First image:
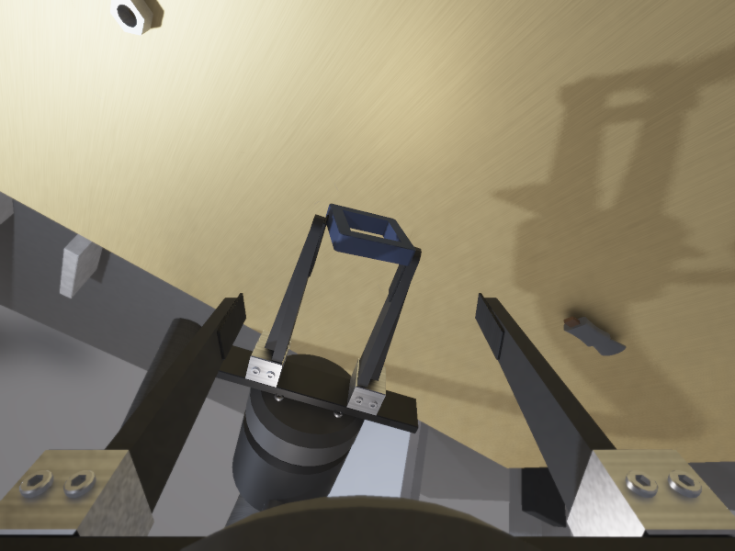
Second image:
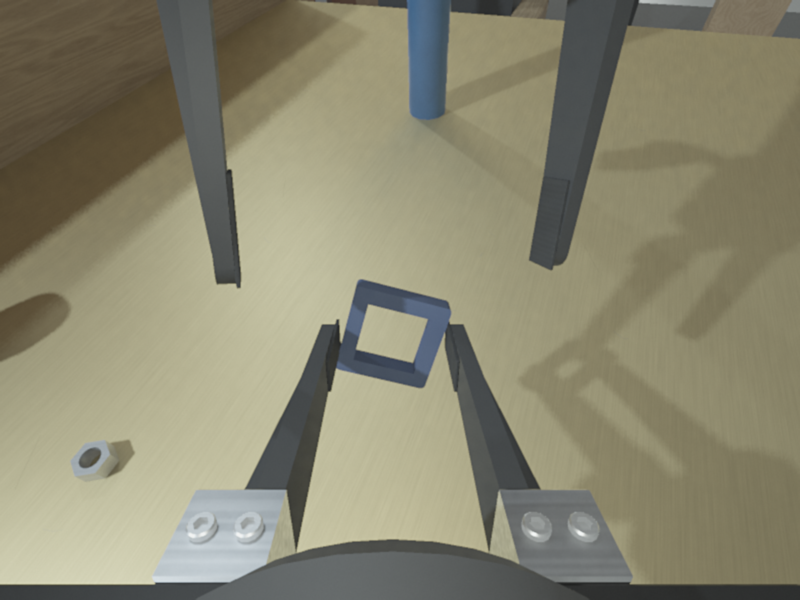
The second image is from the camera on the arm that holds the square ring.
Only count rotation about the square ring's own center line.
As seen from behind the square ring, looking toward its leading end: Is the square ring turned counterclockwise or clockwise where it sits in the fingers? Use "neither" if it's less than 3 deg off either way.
clockwise
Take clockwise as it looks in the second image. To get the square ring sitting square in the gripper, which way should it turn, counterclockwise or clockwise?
counterclockwise
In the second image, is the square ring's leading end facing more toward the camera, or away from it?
away
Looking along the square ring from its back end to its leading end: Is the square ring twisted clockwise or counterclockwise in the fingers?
clockwise
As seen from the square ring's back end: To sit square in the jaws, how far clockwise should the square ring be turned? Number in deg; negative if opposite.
-15
